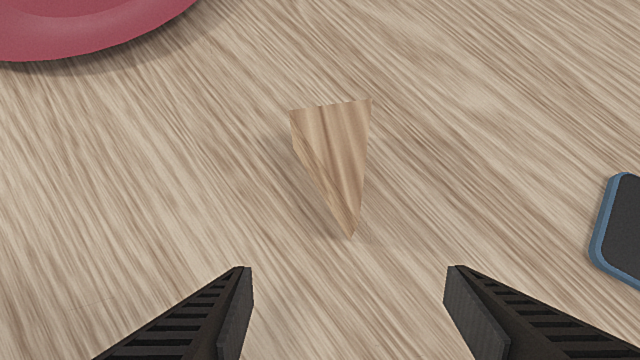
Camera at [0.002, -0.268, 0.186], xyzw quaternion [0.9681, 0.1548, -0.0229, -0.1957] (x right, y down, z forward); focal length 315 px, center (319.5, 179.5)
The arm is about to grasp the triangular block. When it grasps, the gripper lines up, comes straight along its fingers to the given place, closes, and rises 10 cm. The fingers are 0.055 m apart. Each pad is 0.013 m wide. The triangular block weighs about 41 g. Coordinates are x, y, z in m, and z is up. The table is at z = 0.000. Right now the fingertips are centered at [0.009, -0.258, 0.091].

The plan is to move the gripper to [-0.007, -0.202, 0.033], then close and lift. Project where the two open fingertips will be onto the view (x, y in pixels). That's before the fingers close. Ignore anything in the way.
[285, 178] and [388, 178]

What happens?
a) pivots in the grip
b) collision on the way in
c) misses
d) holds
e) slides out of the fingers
d
